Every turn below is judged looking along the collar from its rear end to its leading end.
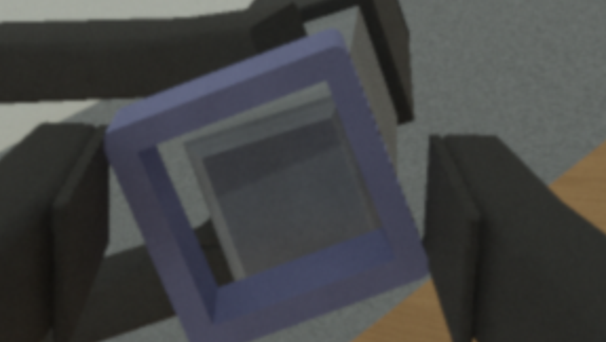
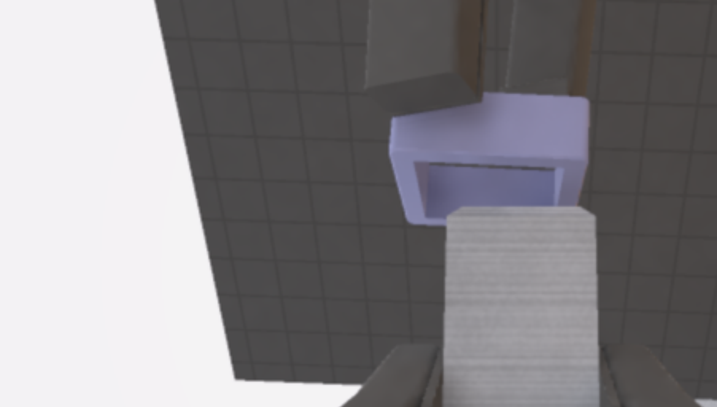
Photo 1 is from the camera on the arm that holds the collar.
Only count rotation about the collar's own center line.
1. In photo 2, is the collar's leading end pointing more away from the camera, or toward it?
toward
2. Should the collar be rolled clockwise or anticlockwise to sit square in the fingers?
clockwise
